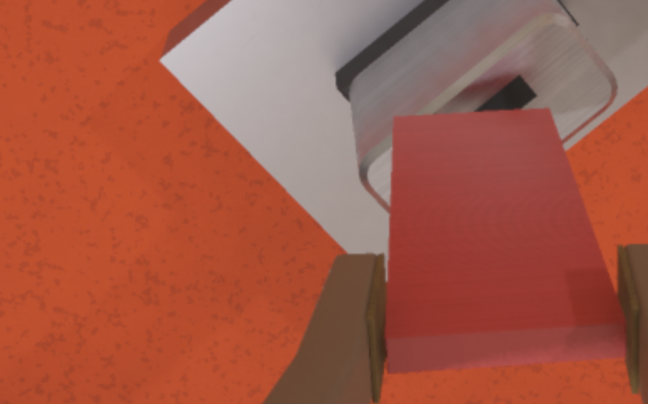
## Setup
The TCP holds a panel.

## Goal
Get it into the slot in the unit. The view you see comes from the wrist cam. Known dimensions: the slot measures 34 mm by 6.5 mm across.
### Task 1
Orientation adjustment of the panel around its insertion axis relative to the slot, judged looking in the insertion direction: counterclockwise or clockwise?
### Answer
counterclockwise

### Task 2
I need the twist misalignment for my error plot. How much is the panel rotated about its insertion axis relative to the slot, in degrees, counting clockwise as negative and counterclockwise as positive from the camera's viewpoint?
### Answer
-36°

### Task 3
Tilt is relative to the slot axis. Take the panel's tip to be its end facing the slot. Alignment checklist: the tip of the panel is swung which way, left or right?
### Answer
right

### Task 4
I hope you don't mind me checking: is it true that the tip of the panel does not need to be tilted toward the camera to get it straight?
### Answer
No

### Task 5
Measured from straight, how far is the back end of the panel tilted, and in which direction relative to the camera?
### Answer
3°, toward the camera

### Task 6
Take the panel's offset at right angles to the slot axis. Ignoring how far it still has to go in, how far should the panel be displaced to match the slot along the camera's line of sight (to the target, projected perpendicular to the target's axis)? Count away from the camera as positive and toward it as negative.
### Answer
+4.9 mm

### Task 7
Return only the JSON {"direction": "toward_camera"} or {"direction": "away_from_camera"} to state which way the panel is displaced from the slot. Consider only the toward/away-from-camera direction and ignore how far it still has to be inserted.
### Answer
{"direction": "toward_camera"}
